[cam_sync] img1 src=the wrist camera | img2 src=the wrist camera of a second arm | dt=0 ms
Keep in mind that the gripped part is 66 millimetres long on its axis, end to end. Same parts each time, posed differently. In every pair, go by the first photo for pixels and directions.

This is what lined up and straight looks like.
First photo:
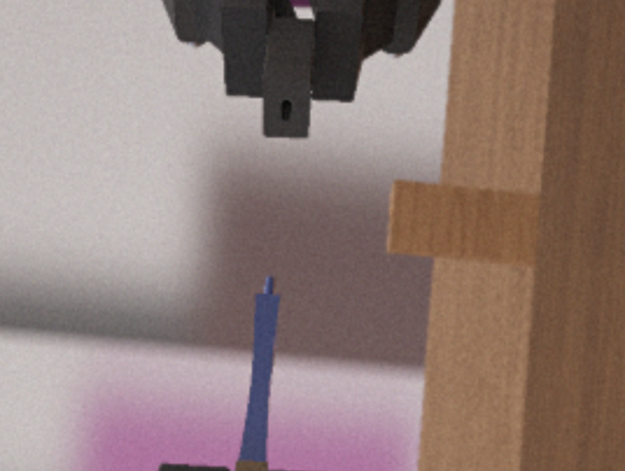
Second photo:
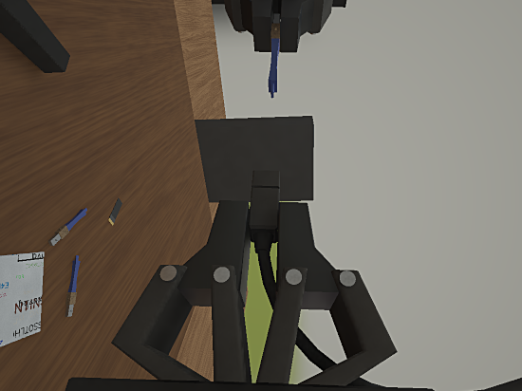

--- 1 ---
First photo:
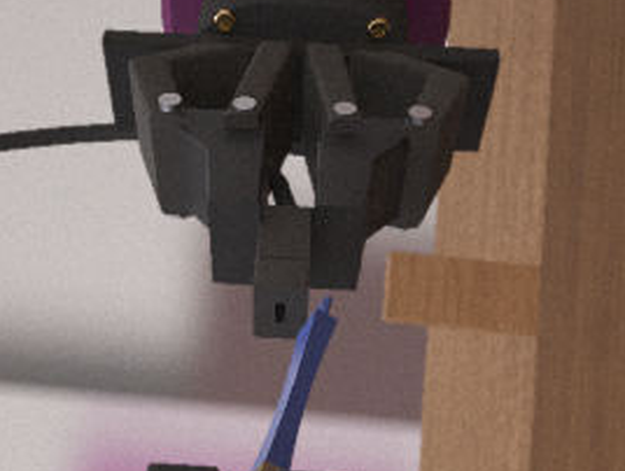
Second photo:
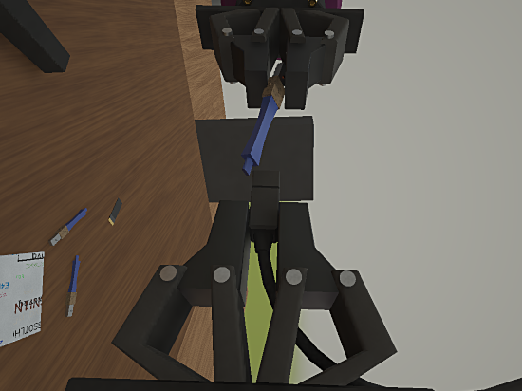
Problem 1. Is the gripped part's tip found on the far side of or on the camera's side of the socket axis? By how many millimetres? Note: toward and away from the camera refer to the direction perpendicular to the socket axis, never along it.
camera's side, 3.8 mm
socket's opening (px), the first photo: [280, 313]
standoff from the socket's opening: 0.9 mm

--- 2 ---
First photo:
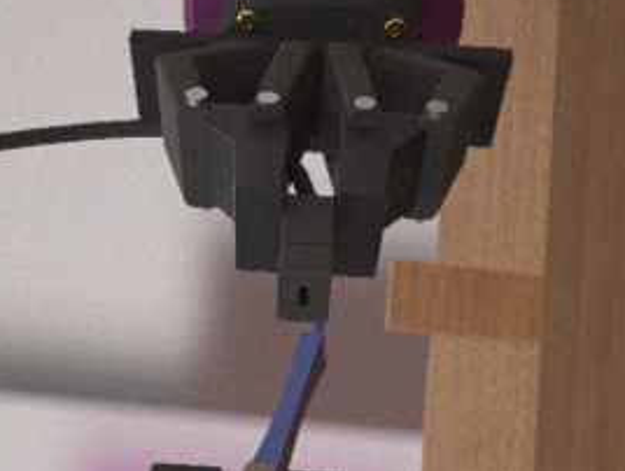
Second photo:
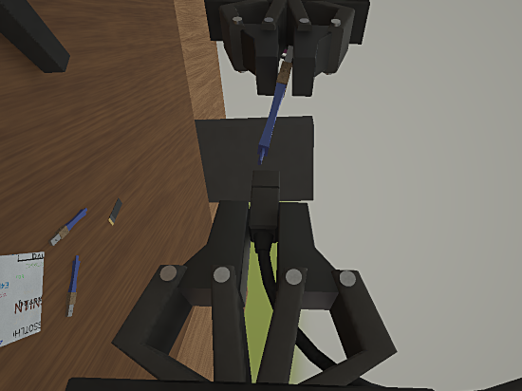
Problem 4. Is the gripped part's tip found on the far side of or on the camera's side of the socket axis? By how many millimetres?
camera's side, 0.1 mm
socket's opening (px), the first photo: [303, 296]
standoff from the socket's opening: 8.8 mm
